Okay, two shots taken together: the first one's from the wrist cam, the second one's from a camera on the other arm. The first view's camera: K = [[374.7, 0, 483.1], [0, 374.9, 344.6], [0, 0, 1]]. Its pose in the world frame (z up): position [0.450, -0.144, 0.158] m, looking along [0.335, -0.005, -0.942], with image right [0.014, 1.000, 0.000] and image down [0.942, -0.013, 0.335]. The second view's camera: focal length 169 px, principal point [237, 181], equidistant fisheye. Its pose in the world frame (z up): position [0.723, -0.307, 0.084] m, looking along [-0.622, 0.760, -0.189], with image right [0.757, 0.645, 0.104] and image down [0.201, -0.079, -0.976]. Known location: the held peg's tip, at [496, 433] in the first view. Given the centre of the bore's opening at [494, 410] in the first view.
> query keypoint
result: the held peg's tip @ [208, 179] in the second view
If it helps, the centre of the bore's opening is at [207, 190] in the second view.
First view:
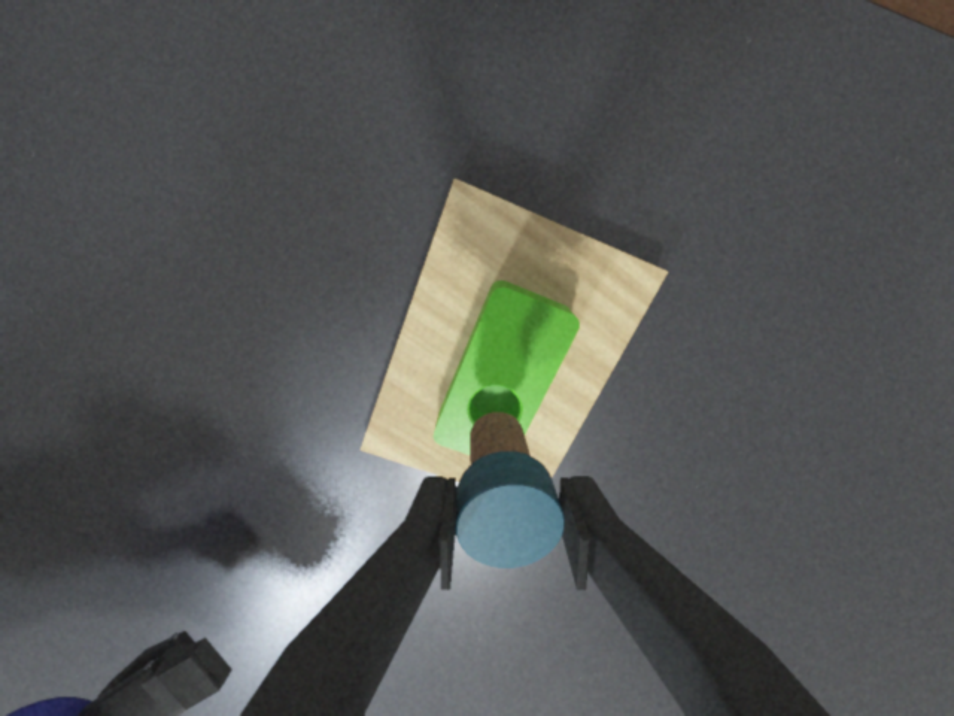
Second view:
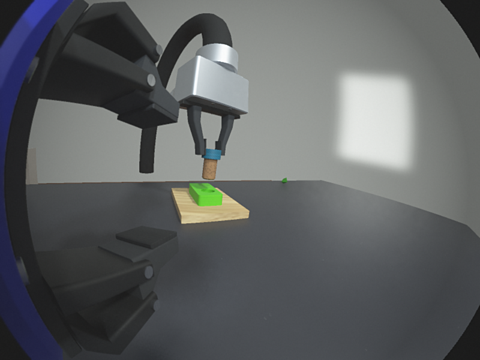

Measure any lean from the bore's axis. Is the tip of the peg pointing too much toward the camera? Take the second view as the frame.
Yes

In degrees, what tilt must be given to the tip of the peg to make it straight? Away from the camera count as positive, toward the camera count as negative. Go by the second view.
+2°

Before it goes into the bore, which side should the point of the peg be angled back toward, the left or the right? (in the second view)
It should be angled back toward the right.

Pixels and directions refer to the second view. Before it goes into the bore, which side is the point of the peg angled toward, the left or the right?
It's angled toward the left.

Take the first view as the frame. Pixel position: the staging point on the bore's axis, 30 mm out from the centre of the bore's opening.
[497, 452]

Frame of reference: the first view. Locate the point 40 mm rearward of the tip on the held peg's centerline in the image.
[508, 513]

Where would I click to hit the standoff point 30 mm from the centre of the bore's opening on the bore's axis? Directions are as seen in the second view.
[209, 171]

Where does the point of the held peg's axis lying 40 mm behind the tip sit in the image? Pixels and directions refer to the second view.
[211, 152]

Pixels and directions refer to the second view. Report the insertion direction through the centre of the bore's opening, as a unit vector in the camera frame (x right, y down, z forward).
[-0.10, 0.98, 0.19]

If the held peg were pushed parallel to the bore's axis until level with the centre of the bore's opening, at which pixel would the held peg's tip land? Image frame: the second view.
[207, 190]

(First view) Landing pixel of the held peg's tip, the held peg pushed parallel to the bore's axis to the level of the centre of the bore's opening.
[494, 410]
